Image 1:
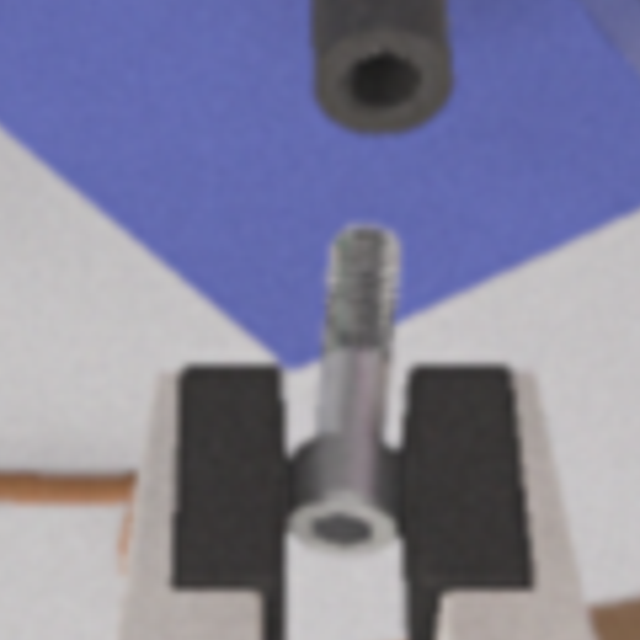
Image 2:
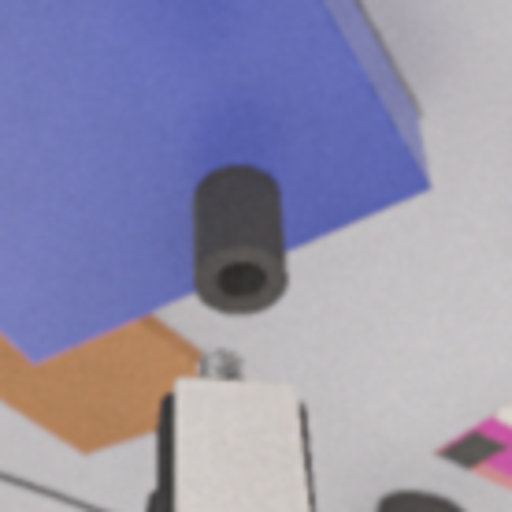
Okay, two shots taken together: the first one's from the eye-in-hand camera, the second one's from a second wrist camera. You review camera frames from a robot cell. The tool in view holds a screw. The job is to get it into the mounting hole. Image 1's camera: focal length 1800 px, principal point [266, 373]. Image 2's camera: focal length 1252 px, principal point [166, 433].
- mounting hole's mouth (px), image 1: [383, 85]
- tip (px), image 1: [366, 245]
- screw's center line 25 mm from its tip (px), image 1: [345, 495]
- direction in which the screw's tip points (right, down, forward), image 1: [0.10, -0.81, 0.58]
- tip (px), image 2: [221, 363]
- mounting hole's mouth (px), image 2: [241, 282]
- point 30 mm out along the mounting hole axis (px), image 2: [250, 462]
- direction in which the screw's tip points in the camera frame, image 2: [0.04, -0.71, 0.70]
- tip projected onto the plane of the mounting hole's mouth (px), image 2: [218, 270]
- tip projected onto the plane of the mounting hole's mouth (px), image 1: [360, 112]
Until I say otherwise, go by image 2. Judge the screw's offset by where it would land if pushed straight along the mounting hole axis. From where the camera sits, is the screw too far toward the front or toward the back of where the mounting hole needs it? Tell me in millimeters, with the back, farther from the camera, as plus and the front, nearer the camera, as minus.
-2.4 mm
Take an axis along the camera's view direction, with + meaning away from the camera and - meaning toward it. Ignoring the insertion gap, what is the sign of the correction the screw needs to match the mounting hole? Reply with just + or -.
+
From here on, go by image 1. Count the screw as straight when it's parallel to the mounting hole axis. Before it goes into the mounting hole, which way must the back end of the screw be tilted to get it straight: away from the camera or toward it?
The back end must be tilted 2° toward the camera.
